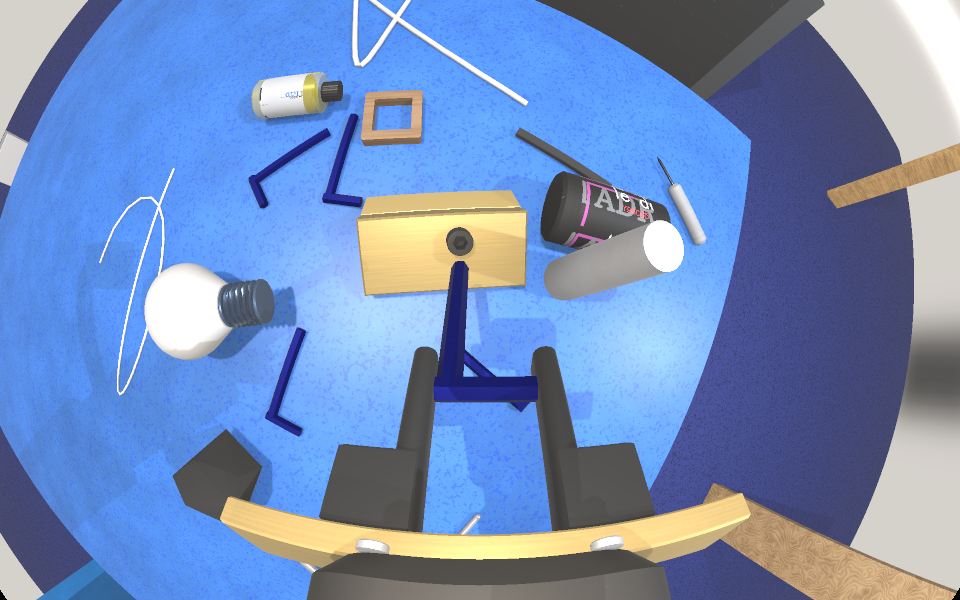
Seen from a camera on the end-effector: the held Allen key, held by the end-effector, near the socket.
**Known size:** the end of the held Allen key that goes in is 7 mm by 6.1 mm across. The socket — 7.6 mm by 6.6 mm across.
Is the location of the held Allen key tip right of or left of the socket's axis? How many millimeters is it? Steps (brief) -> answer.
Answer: Leading end at [460, 267], socket at [460, 243]
Gap along the axis ≈ 43.3 mm
Pushed straight in, it lands at [452, 243]
Its miss has a component of 7.9 px left
Scale that way ≈ 1.94 px/mm
Offset = 7.9 / 1.94 = 4.1 mm
Final answer: Left, 4.1 mm
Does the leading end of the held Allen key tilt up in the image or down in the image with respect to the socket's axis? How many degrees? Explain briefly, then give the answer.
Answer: Leading end at [460, 267]
50 mm back along its center line: [451, 354]
If it were straight, that would be at [477, 321]
The difference has a component of 35.0 px down in the image
At about 3.25 px/mm, that's 35.0 / 3.25 = 10.8 mm
Its tail end leans asin(10.8 / 50) = 12° that way, so its leading end points up in the image
Final answer: Up, 12°
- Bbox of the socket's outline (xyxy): [453, 236, 467, 249]
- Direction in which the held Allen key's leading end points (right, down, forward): [0.00, -0.55, 0.84]
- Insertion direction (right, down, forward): [-0.14, -0.35, 0.93]
